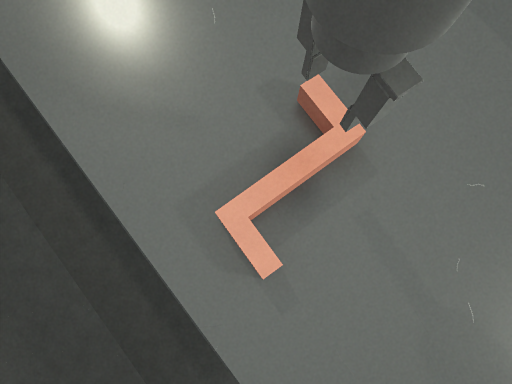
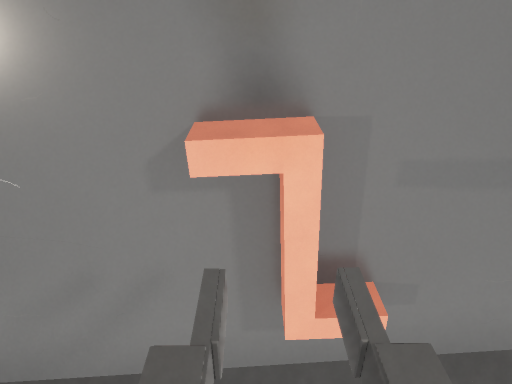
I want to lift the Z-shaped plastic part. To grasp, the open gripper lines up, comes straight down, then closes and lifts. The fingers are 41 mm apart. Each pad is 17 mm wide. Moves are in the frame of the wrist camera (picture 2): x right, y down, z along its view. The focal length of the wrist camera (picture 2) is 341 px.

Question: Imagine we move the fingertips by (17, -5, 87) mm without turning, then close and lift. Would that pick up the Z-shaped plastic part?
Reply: Yes.
